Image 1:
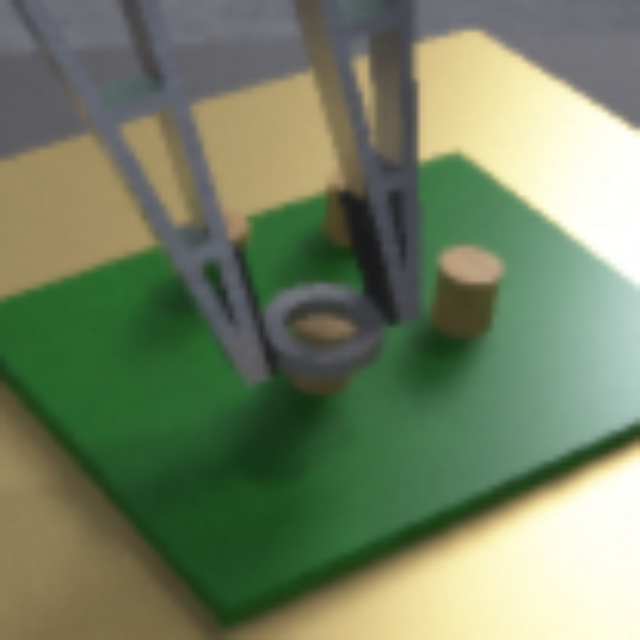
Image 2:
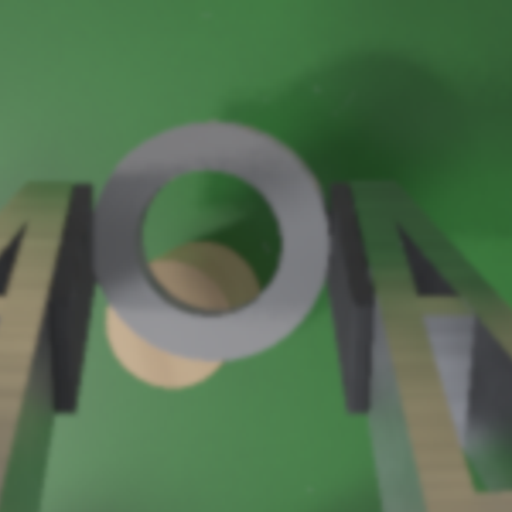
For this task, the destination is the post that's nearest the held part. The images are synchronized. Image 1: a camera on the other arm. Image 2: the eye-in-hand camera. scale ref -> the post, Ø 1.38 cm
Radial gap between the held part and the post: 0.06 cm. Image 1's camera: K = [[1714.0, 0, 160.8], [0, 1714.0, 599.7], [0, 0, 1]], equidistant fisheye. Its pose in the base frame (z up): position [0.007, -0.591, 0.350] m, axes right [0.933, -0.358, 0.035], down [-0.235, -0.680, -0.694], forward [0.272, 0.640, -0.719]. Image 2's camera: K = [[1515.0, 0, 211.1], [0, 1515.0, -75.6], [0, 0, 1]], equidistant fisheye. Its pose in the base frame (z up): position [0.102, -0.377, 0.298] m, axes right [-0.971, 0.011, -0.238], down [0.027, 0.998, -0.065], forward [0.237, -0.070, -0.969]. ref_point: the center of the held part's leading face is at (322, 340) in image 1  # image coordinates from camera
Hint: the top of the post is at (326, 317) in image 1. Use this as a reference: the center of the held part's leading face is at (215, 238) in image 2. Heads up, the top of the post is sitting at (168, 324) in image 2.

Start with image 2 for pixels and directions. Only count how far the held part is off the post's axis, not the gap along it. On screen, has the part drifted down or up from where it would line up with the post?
Up

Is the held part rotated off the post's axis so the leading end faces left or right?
Left

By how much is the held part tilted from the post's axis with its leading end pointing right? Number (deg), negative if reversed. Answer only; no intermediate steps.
-5

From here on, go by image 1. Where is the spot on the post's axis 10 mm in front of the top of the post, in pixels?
(331, 276)

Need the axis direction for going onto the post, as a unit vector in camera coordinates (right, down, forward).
[-0.03, 0.69, 0.72]

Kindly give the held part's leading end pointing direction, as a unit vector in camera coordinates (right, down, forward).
[0.05, 0.66, 0.75]

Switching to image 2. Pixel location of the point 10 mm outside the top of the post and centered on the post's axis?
(141, 343)

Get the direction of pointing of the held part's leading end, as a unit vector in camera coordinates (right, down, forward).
[0.14, 0.07, 0.99]

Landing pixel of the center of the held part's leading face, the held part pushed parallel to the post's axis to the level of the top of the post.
(220, 234)

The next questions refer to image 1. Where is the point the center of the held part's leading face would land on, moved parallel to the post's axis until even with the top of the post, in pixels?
(321, 350)

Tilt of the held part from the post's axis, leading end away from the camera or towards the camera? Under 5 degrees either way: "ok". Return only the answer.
ok
